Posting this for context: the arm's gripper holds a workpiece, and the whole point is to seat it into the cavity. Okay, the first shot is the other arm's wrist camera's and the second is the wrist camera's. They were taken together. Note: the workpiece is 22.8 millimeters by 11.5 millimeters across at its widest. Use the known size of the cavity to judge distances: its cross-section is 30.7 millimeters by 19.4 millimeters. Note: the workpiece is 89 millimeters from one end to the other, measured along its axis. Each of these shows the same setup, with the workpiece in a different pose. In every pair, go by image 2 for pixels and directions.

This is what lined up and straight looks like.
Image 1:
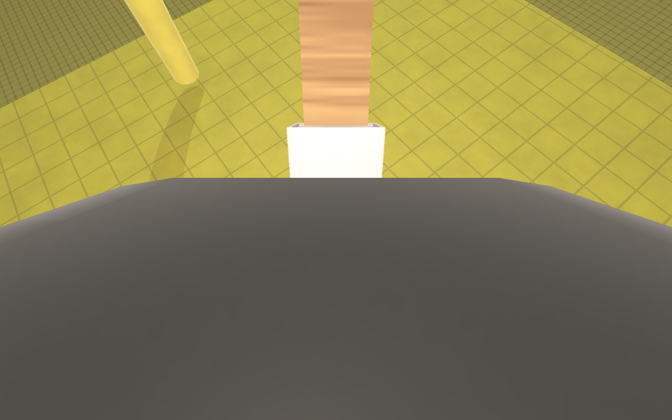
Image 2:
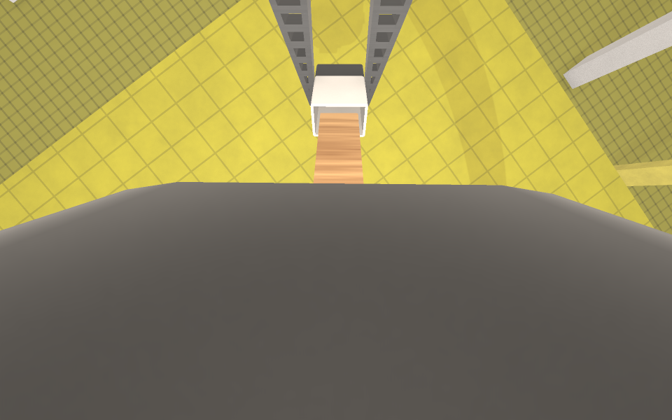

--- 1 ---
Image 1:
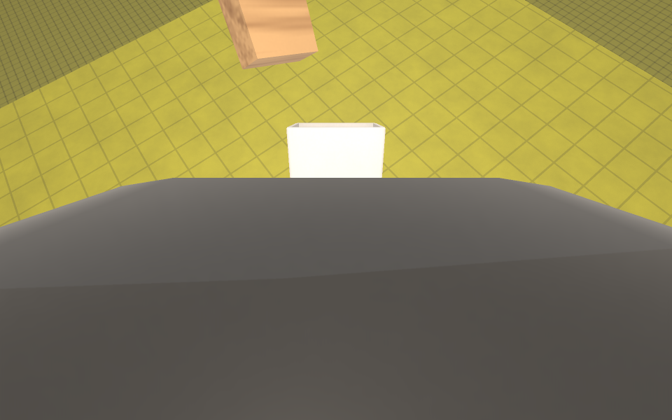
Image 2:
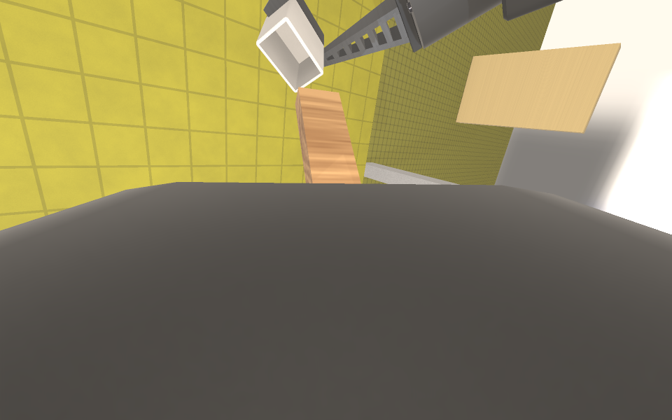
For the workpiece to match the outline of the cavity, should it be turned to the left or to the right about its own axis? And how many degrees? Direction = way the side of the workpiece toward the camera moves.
42 degrees right
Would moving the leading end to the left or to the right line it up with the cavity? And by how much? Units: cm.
1.65 cm left
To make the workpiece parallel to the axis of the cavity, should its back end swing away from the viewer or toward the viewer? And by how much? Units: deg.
10 degrees toward
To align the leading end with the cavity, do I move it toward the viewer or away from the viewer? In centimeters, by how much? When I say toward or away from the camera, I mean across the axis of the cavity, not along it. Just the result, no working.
0.88 cm toward
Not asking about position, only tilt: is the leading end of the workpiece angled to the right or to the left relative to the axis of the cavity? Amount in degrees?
10 degrees left
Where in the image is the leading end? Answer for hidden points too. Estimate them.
(316, 98)

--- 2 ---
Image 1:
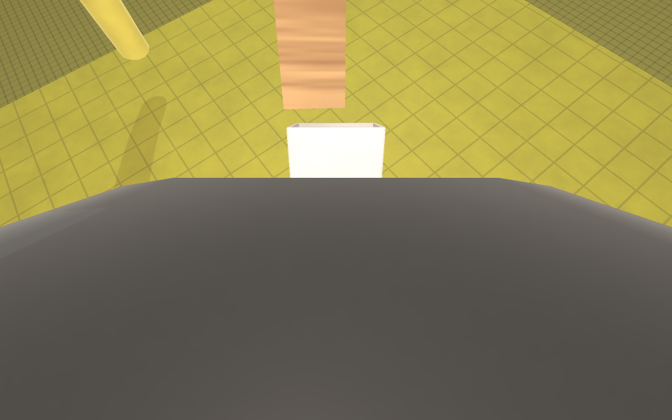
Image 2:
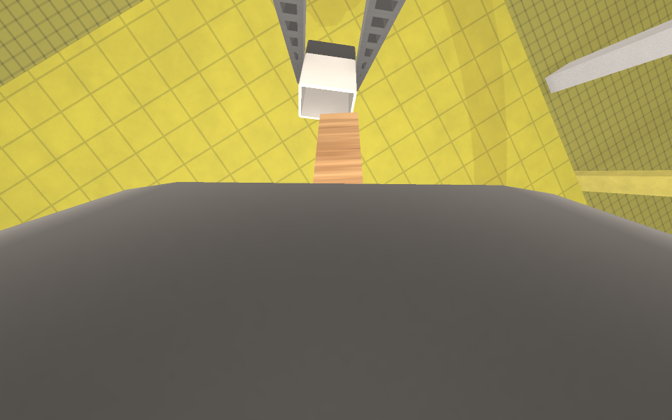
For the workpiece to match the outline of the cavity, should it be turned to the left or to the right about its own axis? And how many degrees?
11 degrees right
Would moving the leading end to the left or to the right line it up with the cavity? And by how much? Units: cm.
0.85 cm left
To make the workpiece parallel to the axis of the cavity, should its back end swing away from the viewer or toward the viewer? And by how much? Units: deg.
5 degrees away
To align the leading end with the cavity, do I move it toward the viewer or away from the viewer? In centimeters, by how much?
0.67 cm toward
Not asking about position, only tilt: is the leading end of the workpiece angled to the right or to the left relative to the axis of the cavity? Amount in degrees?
1 degree left
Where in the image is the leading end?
(339, 121)

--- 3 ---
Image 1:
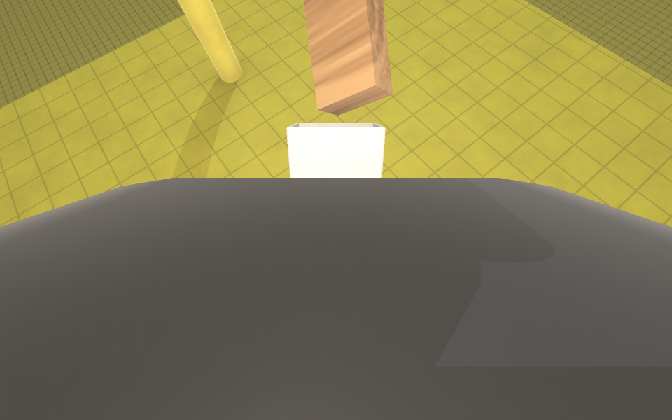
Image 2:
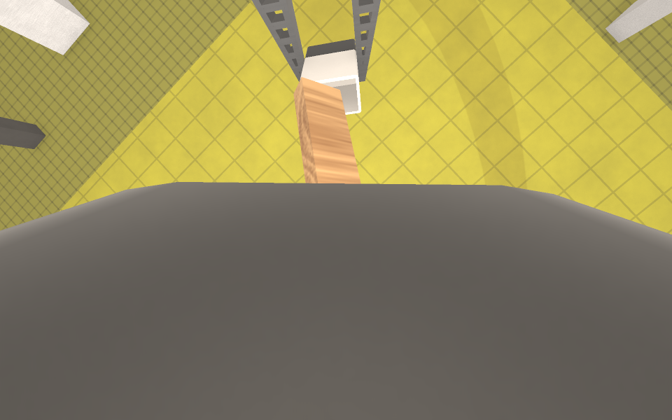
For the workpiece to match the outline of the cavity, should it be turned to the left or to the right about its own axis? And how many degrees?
37 degrees left
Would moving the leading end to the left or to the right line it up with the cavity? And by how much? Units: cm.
0.83 cm right
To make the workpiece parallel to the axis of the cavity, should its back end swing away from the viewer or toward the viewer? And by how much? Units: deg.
17 degrees toward
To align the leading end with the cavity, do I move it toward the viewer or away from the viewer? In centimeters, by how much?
0.70 cm away
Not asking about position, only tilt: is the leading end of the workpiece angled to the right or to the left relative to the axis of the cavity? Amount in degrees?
12 degrees left
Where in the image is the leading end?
(317, 91)
